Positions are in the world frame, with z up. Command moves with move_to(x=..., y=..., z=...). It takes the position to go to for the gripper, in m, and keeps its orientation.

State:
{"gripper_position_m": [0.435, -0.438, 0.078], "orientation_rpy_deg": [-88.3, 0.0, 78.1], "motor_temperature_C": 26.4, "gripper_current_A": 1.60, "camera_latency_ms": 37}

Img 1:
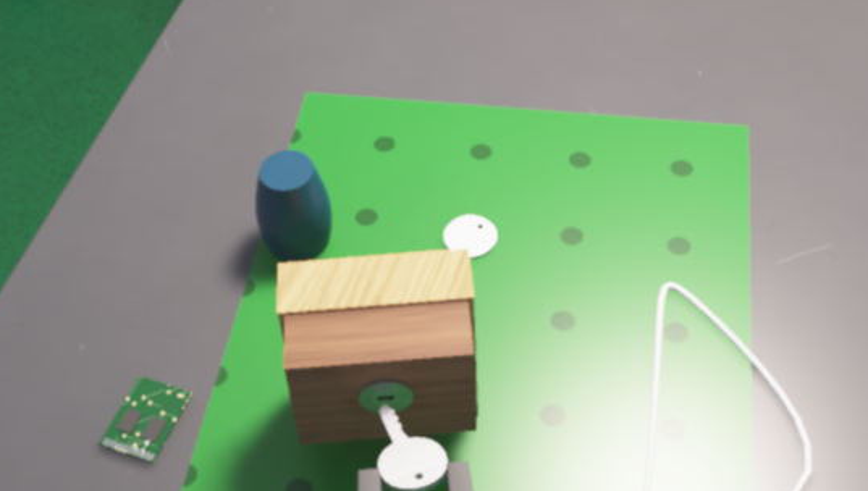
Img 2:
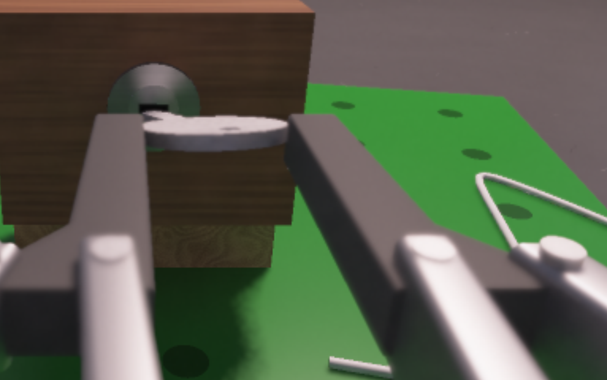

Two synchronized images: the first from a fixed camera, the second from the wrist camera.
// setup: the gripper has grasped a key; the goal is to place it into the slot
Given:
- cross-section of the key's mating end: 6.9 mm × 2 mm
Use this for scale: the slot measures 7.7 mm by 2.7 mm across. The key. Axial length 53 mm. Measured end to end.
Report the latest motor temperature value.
26.4 C

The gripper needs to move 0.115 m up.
move_to(x=0.435, y=-0.438, z=0.193)
